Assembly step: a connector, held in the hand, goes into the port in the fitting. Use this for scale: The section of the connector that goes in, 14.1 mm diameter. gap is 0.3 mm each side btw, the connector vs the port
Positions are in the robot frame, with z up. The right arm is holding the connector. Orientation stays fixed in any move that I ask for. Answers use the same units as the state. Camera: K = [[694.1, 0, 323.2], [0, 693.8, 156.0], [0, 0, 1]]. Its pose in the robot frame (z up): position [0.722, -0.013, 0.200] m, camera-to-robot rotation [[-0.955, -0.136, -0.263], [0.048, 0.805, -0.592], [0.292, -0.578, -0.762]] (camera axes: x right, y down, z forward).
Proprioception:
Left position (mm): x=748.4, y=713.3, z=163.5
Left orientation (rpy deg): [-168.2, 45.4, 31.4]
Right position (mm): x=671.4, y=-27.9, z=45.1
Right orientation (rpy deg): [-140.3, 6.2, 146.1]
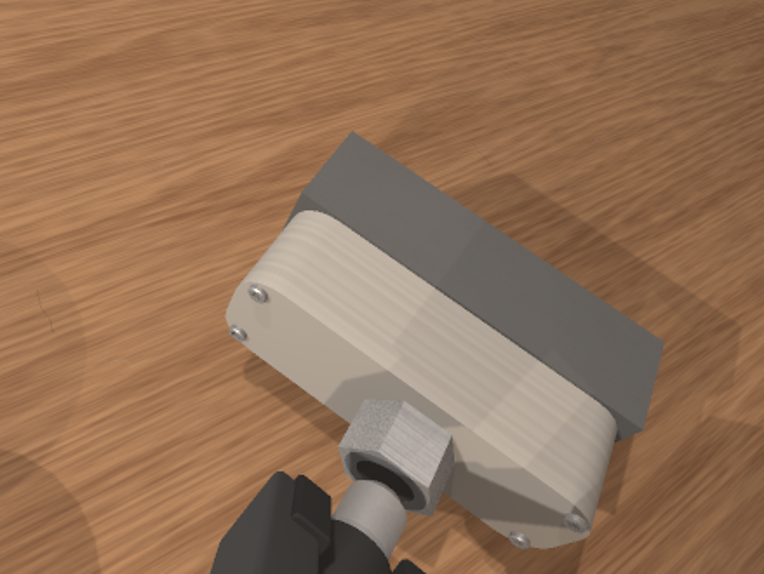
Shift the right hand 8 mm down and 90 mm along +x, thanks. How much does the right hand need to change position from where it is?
x=90.0, y=0.0, z=-8.0

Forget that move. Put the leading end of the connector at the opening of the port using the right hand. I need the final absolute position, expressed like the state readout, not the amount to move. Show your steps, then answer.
Now at x=671.4, y=-27.9, z=45.1
Move by x=-3.5, y=-4.5, z=-5.7
x: 671.4 - 3.5 = 667.9
y: -27.9 - 4.5 = -32.4
z: 45.1 - 5.7 = 39.4
So: x=667.9, y=-32.4, z=39.4
